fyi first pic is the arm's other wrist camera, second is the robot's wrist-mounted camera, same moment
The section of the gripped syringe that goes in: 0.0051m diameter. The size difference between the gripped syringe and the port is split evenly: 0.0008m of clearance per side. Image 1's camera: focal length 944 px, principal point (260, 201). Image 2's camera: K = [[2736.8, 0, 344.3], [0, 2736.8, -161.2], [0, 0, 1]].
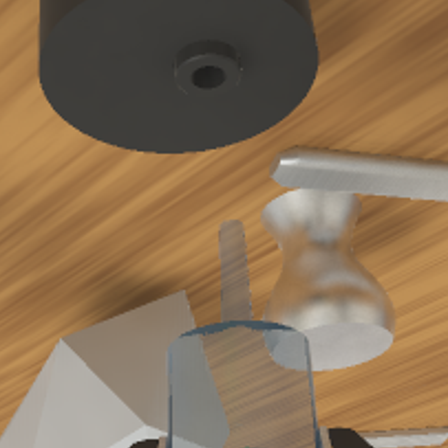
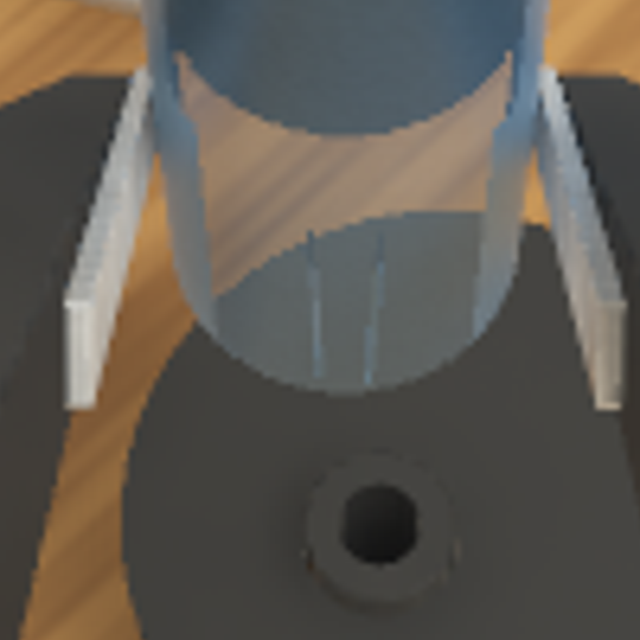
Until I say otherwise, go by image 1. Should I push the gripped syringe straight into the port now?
No. Swing the gripped syringe's rear end 3° to the right, pivoting on its leading end. Move the gripped syringe 1.3 mm to the left. Then guide it straight in.

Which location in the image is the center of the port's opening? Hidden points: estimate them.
(208, 77)

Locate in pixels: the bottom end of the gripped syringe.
(231, 226)

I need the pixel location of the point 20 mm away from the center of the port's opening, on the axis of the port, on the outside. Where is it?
(217, 167)

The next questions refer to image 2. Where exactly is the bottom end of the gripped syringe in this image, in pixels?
(344, 365)

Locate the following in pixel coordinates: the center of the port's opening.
(379, 524)

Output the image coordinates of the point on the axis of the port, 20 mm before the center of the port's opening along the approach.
(369, 426)

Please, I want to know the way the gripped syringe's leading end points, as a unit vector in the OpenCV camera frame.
[0.00, 0.55, 0.84]

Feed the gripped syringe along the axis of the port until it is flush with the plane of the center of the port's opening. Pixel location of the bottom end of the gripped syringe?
(363, 531)

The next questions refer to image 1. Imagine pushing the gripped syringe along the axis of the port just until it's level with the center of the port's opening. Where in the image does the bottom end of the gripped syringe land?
(215, 75)

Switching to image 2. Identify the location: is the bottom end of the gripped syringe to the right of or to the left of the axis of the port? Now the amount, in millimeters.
1.3 mm left

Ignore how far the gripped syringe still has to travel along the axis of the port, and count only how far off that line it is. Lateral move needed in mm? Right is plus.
1.3 mm
